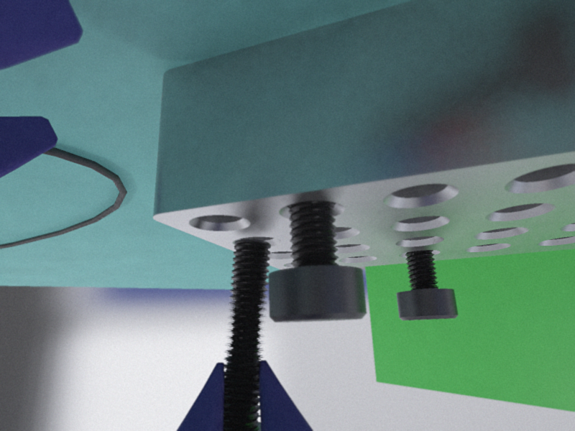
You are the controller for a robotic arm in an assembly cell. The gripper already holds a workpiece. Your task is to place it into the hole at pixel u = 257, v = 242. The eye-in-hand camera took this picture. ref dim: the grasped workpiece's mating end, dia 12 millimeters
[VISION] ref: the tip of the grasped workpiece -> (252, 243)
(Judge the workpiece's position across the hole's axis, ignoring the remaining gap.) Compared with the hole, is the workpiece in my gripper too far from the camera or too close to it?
It's too close to the camera.
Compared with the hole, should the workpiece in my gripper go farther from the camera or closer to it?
It should go farther from the camera.
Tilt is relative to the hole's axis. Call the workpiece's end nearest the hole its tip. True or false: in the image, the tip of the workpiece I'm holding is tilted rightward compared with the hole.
True
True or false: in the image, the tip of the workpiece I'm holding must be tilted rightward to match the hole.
False
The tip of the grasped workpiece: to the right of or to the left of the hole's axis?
Left
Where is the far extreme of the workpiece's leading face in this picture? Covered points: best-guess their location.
(252, 246)
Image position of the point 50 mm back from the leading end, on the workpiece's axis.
(238, 419)
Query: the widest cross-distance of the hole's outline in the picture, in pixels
38 px
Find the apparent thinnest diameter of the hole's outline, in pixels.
8 px
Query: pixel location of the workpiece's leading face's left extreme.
(234, 241)
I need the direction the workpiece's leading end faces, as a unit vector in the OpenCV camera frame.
[0.05, -0.95, 0.29]
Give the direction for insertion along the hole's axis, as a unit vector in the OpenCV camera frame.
[-0.04, -0.96, 0.29]
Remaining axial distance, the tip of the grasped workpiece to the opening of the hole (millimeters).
2 mm
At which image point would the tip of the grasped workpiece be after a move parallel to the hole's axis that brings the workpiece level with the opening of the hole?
(252, 236)
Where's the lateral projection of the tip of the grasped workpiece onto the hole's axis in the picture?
(257, 248)
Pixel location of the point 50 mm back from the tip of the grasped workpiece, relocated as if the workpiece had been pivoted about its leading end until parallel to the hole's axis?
(254, 419)
